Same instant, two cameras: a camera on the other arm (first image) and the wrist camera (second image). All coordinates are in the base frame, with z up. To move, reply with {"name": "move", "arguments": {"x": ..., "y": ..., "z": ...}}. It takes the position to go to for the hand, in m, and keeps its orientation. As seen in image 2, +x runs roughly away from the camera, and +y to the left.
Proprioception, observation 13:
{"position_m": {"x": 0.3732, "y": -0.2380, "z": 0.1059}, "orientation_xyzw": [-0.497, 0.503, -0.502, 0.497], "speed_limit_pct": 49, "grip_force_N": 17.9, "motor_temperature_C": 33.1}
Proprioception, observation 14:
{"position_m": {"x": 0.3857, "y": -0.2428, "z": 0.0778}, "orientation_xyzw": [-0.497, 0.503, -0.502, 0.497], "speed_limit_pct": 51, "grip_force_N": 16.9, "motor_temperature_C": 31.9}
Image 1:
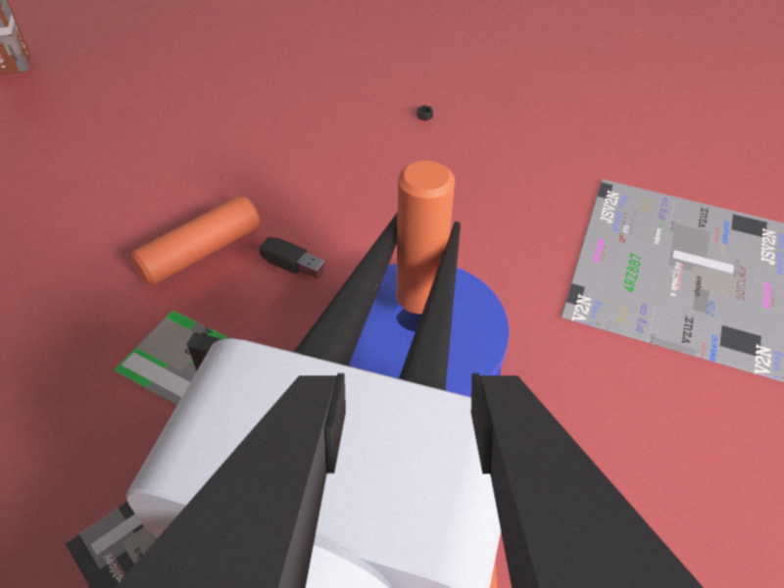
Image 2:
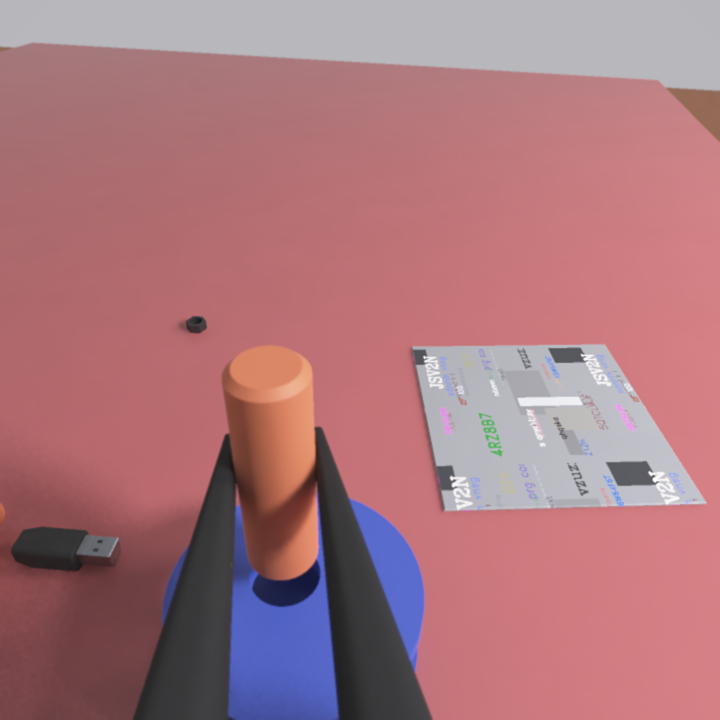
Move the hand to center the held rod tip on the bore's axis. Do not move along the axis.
{"name": "move", "arguments": {"x": 0.3858, "y": -0.2428, "z": 0.0778}}

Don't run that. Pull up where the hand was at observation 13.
{"x": 0.3732, "y": -0.2380, "z": 0.1059}
